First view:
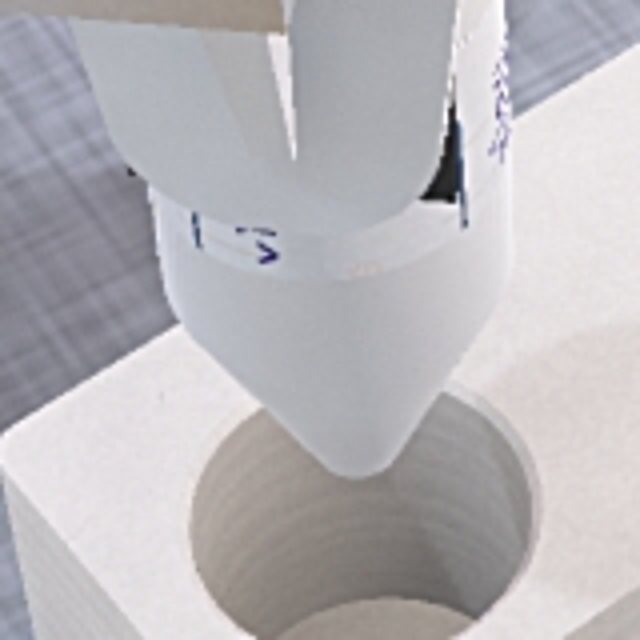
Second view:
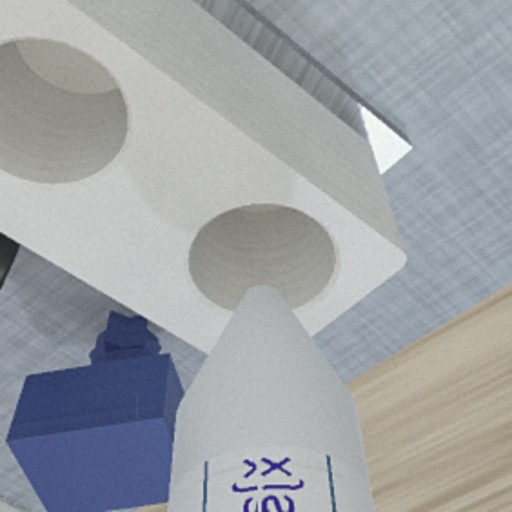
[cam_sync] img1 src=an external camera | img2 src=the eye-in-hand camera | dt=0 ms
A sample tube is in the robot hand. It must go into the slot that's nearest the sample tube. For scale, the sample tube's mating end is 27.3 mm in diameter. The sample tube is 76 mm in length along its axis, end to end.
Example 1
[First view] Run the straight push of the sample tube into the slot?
Yes. It's lined up and straight, so slide it straight in.
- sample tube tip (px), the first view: (357, 443)
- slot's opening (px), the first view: (359, 509)
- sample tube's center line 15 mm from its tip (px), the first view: (346, 326)
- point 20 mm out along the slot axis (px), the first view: (344, 358)
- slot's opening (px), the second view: (262, 265)
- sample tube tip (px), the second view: (262, 298)
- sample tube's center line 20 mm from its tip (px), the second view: (266, 396)
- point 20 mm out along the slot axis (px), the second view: (265, 351)
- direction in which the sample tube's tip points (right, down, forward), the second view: [-0.02, -0.47, 0.88]
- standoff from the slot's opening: 9 mm
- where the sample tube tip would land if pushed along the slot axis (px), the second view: (260, 264)
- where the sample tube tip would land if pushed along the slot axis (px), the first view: (364, 507)
